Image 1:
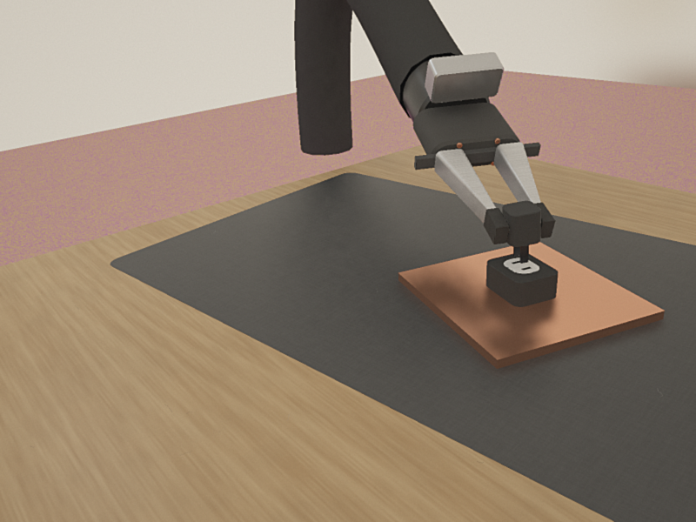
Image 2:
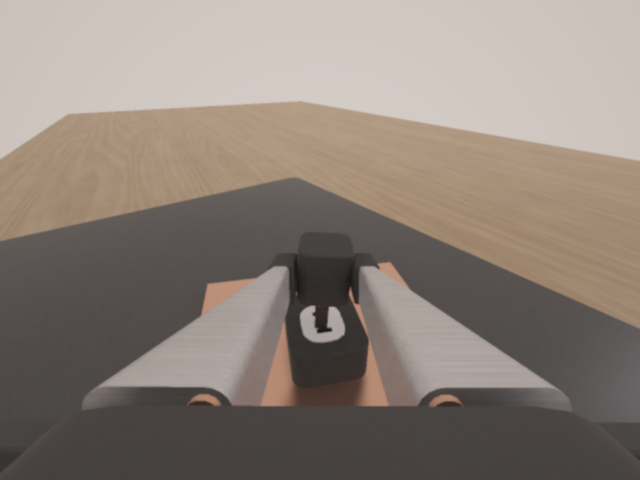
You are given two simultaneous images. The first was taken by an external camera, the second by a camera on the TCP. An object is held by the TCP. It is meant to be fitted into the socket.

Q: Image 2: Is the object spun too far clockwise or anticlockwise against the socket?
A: clockwise
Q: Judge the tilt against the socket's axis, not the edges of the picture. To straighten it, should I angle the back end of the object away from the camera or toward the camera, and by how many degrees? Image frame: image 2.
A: Toward the camera, 2.5 degrees
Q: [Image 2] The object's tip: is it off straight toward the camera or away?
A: Toward, by 2.5°.
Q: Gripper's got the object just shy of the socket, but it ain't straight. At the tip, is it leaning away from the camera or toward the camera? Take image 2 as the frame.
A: Toward
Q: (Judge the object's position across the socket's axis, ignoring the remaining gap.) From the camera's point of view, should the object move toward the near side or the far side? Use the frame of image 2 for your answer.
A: Toward the far side.
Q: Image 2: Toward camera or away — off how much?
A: 2.7 mm toward the camera.
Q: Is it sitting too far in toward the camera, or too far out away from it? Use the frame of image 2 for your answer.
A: Too far in toward the camera
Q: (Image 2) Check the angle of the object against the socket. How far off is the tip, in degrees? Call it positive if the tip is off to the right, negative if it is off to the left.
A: -3.5°
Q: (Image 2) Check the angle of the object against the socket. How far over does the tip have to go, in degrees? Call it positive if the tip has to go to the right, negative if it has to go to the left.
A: +3.5°
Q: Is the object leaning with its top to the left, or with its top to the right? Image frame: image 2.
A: Top to the right
